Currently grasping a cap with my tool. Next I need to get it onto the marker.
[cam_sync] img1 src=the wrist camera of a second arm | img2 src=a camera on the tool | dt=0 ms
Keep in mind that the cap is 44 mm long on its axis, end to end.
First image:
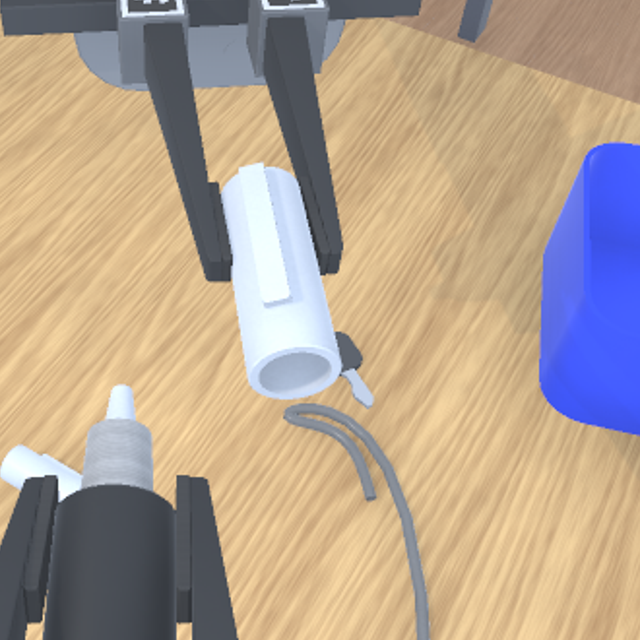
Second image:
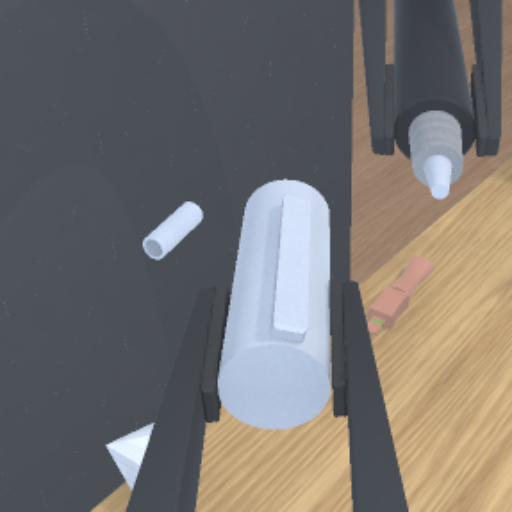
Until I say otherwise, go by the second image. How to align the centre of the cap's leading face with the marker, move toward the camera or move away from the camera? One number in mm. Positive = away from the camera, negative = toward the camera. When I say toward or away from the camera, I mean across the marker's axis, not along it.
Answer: -4.0

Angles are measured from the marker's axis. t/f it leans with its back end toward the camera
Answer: true

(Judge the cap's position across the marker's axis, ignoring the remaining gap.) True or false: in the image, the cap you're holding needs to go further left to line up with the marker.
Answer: False

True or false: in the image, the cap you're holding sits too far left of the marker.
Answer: True

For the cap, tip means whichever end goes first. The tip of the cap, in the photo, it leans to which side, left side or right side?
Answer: left
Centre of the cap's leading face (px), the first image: (295, 374)
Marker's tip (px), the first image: (122, 390)
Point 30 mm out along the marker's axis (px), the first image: (128, 261)
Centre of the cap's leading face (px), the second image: (287, 215)
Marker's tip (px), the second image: (440, 191)
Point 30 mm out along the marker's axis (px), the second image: (449, 297)
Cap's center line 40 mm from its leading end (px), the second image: (275, 366)
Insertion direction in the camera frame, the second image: [0.06, -0.46, 0.89]
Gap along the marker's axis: 5.2 mm
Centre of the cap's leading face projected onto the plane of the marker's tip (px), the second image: (290, 199)
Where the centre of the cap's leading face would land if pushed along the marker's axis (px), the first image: (297, 399)
